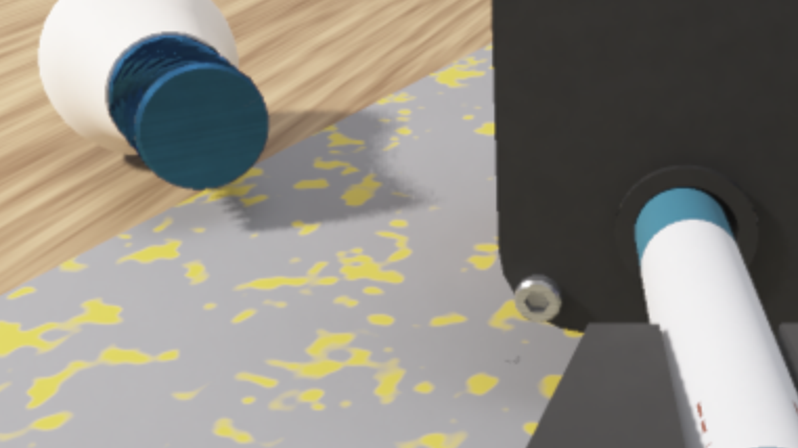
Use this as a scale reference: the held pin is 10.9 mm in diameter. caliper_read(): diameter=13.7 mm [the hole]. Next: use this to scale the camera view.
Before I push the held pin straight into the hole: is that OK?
No. Swing the held pin's tail end 8 degrees left and 4 degrees away from the camera, pivoting on its leading end. Move the held pin 5 mm away from the camera. Then push it straight in.
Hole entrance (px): [686, 235]
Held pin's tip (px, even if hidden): [680, 227]
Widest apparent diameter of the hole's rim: 106 px
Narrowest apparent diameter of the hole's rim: 95 px
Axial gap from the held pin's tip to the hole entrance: 9 mm
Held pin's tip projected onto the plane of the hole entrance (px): [682, 197]
